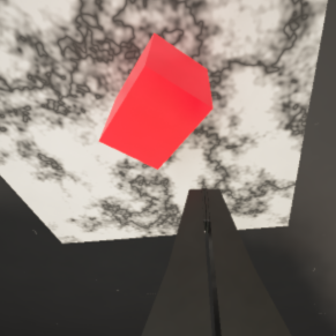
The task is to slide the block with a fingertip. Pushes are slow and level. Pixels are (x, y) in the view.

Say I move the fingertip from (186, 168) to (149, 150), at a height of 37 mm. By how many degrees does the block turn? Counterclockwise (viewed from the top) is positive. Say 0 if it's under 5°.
-22
